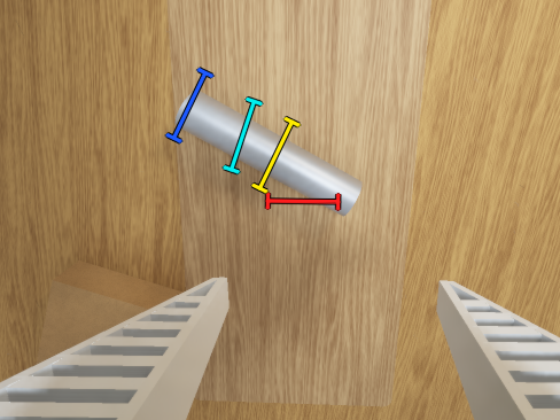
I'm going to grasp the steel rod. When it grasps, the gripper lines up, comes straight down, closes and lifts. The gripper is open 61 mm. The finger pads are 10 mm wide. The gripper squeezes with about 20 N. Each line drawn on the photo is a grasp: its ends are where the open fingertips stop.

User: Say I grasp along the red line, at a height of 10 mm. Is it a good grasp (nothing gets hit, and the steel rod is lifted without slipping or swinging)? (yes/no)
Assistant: no
